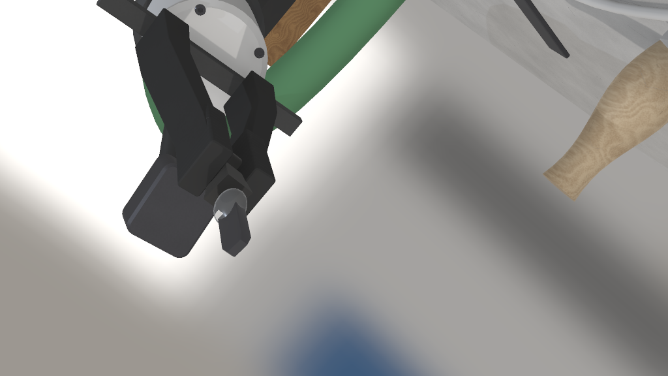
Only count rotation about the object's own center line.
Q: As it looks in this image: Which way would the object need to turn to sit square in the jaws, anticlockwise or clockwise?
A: anticlockwise
